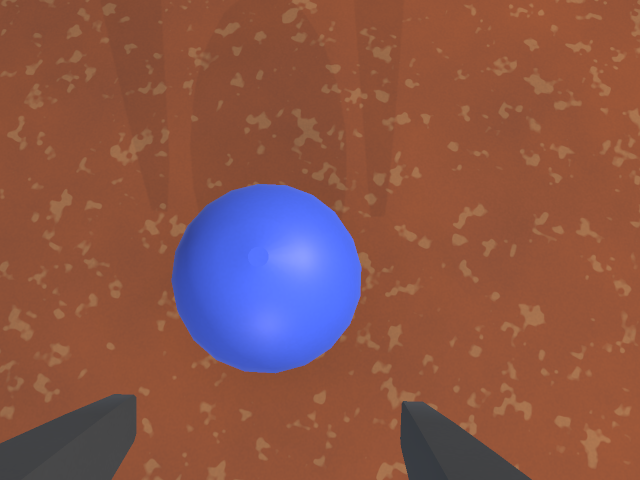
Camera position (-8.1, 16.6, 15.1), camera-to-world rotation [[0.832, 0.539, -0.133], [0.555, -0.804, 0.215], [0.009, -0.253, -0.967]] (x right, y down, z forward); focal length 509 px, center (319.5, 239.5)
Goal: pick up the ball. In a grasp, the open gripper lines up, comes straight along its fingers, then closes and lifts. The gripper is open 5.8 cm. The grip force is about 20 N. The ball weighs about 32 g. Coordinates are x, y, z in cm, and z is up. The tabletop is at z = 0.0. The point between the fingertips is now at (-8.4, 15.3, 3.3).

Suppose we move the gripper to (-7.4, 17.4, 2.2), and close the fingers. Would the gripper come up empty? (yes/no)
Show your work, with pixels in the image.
Open fingertips: (240, 358) and (475, 364)
Their height above the table: 2.2 cm
Way in: a finger hits the ball at (232, 356).
Answer: yes

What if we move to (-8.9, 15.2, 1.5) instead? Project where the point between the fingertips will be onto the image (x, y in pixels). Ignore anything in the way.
(257, 403)

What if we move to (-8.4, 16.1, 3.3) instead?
(291, 383)

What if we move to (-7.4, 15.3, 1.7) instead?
(307, 436)

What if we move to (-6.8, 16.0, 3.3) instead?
(350, 430)
